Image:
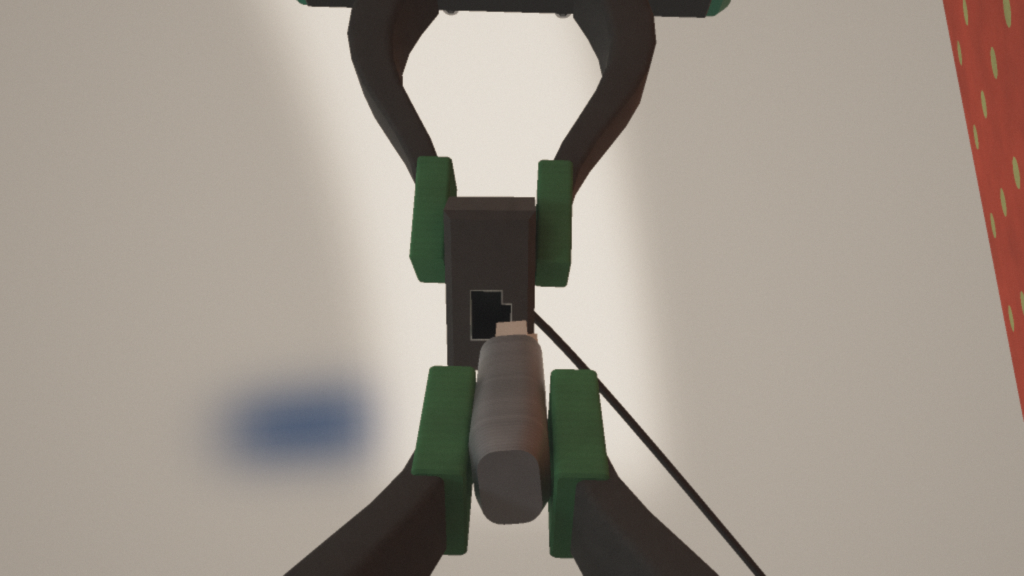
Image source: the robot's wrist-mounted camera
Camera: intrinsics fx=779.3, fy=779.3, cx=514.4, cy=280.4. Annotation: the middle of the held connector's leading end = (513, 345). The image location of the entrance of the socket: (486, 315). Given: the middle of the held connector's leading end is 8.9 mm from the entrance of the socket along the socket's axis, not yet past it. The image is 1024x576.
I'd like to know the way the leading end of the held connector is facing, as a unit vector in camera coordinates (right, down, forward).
[0.01, -0.31, 0.95]
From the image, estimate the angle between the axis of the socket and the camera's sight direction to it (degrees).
21
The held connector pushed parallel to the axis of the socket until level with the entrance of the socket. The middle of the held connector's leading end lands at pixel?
(514, 330)
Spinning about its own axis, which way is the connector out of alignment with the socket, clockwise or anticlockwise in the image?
It's out anticlockwise.
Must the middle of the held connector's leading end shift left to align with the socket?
Yes
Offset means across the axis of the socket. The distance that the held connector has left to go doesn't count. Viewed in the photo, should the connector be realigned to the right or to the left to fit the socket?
Left
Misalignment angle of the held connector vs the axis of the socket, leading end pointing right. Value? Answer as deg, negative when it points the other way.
0
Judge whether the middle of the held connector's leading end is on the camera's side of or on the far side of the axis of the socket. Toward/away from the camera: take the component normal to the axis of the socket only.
Far side
